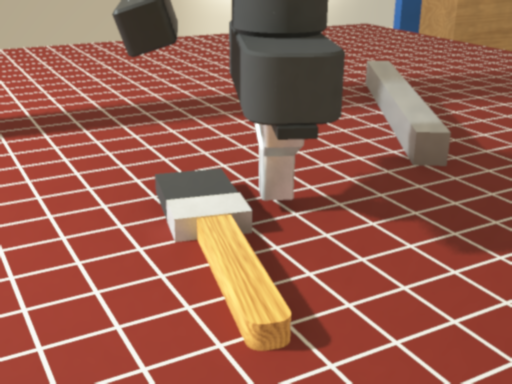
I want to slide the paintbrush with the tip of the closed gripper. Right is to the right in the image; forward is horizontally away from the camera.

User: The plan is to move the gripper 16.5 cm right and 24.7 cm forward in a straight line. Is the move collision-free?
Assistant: No
